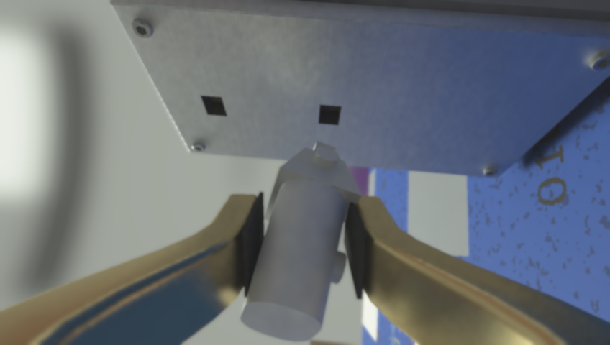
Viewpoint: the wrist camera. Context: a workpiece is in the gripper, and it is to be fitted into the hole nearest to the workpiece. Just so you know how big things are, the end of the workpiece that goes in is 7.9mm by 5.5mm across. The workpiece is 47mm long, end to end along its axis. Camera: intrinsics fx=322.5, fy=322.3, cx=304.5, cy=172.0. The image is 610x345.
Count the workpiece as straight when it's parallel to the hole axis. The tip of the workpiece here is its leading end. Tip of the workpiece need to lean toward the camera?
Yes
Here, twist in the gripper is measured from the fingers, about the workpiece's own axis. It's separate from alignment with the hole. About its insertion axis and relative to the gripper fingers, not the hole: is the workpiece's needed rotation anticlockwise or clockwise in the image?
anticlockwise
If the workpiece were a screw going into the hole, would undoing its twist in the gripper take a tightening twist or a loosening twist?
It would take a loosening twist of 15 degrees.
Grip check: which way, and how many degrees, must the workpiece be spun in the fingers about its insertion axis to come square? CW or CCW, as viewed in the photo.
CCW 15°
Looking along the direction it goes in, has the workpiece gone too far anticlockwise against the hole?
No
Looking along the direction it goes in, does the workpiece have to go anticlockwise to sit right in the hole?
Yes
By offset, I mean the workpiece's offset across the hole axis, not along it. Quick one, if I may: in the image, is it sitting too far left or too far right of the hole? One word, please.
left
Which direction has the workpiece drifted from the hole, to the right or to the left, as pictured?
It has drifted to the left.
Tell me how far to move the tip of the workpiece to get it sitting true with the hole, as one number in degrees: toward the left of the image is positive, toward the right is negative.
7°
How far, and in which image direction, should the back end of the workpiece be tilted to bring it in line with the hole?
7° to the right
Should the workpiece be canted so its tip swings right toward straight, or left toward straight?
Left
